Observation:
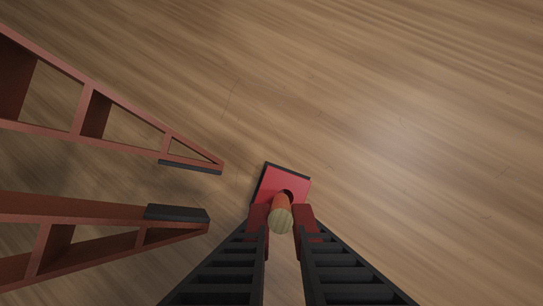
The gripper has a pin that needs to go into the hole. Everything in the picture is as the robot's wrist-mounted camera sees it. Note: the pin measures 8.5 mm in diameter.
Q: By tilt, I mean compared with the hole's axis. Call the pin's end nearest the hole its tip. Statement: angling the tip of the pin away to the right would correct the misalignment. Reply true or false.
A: false

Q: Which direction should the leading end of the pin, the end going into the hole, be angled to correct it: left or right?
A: left

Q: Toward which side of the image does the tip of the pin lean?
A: Right

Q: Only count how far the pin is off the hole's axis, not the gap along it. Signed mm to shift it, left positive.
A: -2.6 mm
